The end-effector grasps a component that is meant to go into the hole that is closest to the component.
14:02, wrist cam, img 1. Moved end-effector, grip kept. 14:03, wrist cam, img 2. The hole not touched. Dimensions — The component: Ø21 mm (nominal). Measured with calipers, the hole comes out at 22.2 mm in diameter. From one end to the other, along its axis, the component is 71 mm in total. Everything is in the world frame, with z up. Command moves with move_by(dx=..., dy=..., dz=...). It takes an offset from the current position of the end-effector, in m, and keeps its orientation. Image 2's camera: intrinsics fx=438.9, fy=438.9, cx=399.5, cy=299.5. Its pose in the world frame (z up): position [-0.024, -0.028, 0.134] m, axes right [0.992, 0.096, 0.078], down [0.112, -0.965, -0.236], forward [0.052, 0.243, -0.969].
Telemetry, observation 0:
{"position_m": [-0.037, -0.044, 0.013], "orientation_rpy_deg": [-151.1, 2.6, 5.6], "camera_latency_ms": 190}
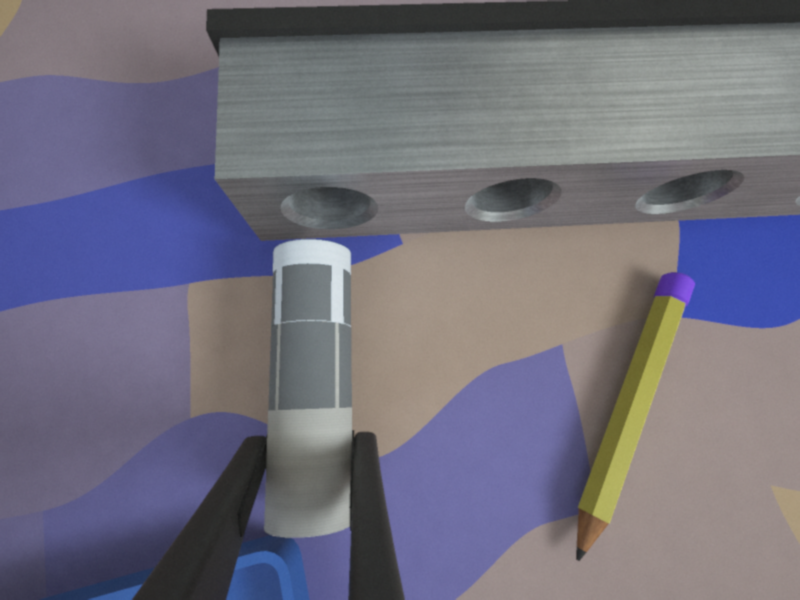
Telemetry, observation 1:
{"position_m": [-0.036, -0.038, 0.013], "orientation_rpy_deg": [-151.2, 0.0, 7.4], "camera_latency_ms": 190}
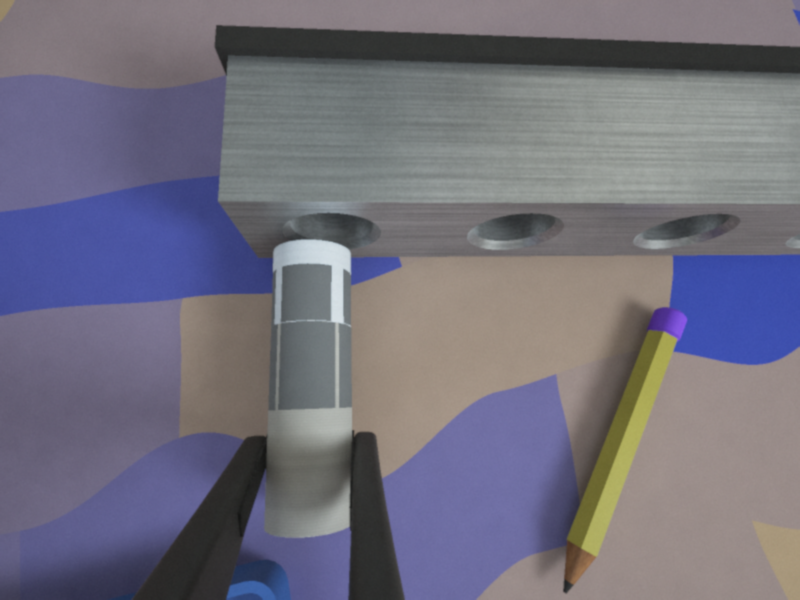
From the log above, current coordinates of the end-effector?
[-0.036, -0.038, 0.013]

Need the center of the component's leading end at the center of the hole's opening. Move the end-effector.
move_by(dx=0.005, dy=0.004, dz=0.006)

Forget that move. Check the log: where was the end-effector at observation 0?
[-0.037, -0.044, 0.013]
